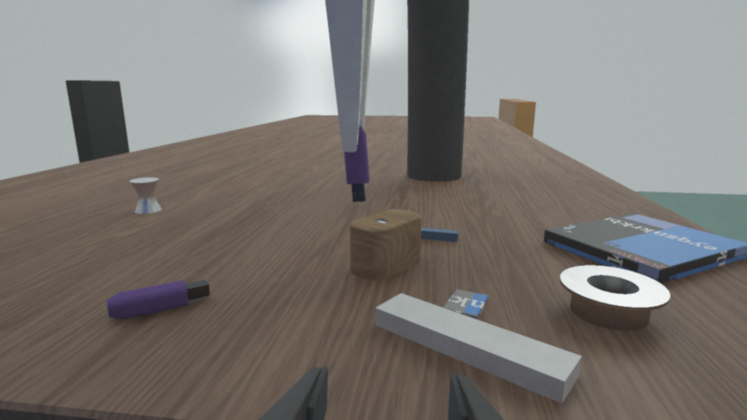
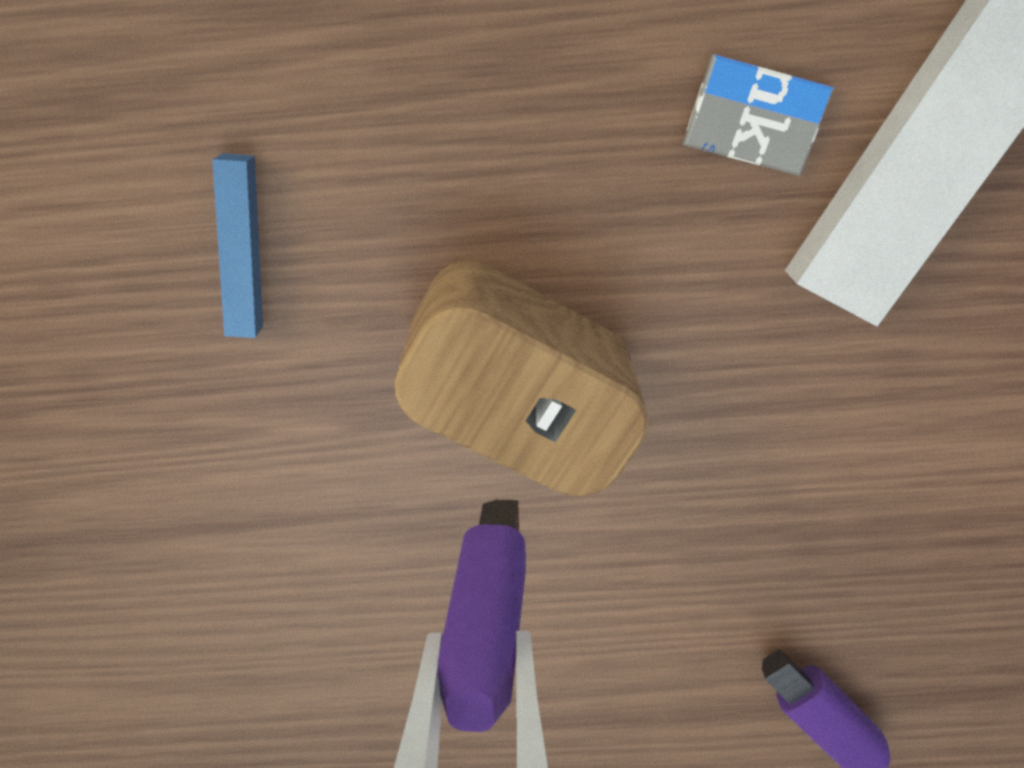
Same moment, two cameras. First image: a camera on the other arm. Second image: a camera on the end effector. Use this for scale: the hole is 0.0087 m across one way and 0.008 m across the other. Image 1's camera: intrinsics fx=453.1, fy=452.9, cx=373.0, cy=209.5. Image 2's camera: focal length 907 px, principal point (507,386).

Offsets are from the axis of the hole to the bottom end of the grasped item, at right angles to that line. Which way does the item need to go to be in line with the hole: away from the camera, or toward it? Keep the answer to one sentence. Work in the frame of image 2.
It needs to go toward the camera.
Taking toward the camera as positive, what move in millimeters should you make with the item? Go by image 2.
16.8 mm
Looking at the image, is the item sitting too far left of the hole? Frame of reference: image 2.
Yes
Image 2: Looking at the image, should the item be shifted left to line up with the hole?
No
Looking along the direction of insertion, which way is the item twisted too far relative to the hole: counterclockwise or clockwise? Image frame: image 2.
counterclockwise
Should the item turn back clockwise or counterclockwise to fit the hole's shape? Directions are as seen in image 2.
clockwise
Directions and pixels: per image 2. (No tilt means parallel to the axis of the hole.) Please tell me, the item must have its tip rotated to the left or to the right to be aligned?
To the left.
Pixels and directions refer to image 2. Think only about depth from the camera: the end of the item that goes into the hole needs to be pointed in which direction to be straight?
Away from the camera
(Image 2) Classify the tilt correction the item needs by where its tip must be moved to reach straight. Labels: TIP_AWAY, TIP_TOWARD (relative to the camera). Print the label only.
TIP_AWAY
